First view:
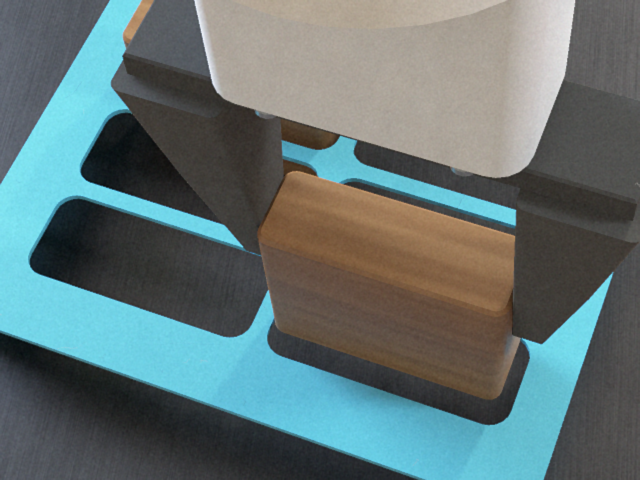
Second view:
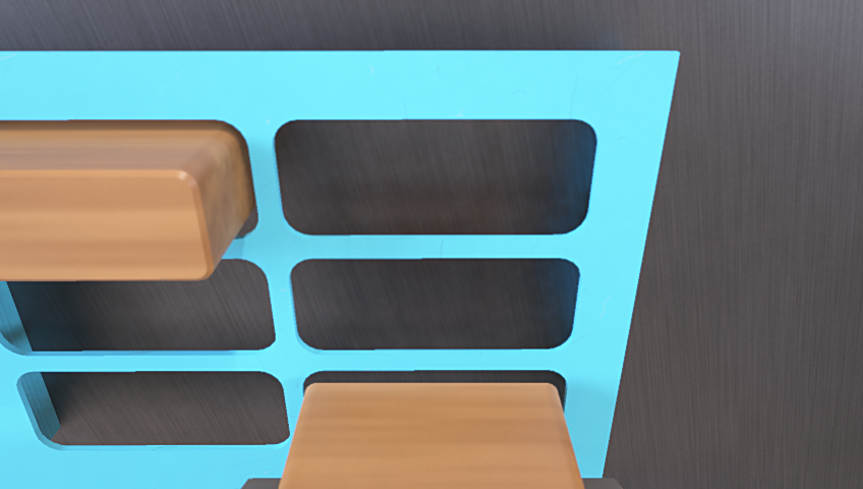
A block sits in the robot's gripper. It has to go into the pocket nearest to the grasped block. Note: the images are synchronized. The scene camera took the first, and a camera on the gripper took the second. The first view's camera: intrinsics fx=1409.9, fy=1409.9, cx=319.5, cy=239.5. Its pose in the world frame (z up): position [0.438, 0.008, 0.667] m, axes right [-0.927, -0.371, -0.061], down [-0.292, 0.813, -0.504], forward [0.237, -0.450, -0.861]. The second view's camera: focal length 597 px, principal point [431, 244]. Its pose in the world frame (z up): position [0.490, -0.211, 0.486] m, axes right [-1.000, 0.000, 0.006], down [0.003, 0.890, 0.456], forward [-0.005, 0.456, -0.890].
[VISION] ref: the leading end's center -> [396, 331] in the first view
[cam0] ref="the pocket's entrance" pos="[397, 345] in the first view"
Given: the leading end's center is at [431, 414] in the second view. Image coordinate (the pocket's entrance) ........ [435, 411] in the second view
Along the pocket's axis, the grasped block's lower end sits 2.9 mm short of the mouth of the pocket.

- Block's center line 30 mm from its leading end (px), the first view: [393, 264]
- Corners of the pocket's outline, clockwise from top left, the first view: [298, 265], [536, 341], [504, 431], [259, 349]
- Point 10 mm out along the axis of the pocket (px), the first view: [396, 324]
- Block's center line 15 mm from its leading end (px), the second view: [431, 470]
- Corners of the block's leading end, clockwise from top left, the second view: [308, 383], [554, 383], [546, 443], [316, 443]
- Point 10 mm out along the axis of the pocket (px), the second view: [435, 445]
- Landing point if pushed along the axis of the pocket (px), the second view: [431, 404]
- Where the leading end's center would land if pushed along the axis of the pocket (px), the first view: [396, 337]

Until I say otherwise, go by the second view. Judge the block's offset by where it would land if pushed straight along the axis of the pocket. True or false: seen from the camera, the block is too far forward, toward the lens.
True

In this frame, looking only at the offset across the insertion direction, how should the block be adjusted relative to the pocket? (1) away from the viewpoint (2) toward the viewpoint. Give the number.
1

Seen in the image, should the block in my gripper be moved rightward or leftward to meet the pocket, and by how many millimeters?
Rightward, 0.8 mm

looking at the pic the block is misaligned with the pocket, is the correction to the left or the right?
to the right
